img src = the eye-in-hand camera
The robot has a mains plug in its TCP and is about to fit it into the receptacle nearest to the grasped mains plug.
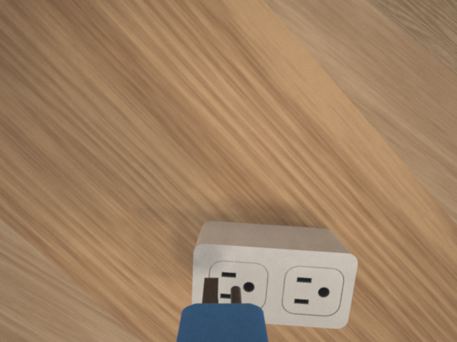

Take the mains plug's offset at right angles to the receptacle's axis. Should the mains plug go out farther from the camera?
Yes

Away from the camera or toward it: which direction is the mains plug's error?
Toward the camera.

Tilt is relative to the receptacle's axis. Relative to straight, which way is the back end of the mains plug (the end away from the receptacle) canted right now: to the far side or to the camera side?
Far side

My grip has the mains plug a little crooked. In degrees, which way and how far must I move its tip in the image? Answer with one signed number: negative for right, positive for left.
-3°

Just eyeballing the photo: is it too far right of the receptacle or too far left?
It's too far left.

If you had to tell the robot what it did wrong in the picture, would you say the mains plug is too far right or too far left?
I'd say it's too far left.
